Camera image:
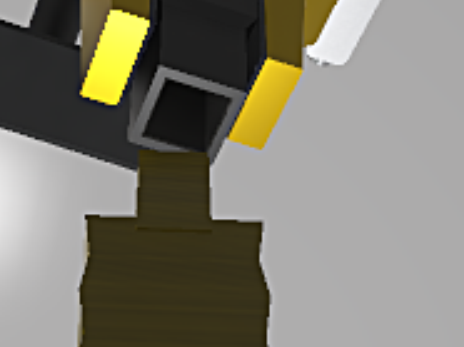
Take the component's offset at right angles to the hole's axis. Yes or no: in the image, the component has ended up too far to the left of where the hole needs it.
Yes

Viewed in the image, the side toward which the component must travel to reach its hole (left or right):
Right

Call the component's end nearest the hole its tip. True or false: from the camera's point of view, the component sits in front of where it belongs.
True

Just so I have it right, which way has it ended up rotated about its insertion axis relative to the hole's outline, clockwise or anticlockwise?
Anticlockwise

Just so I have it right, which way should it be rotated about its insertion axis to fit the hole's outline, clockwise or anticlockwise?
Clockwise

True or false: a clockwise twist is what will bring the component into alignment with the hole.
True

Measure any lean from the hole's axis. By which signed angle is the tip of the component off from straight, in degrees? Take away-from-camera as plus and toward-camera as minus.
+5°

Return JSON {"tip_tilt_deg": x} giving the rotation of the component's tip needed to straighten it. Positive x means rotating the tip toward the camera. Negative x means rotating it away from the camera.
{"tip_tilt_deg": 5}

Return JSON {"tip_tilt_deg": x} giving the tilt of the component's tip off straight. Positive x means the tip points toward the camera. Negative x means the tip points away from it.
{"tip_tilt_deg": -5}
